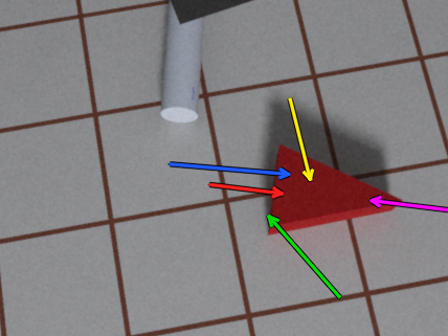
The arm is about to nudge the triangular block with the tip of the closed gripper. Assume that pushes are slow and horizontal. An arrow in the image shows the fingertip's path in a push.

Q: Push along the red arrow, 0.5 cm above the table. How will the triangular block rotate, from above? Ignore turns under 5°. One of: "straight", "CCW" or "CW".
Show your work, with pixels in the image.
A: The push goes from (210, 184) to (281, 193).
In the image, it goes mostly right.
The center of mass is at (314, 195).
The push's line passes through the center of mass.
Pushing right, through the center of mass, slides it with almost no turn.
Answer: straight
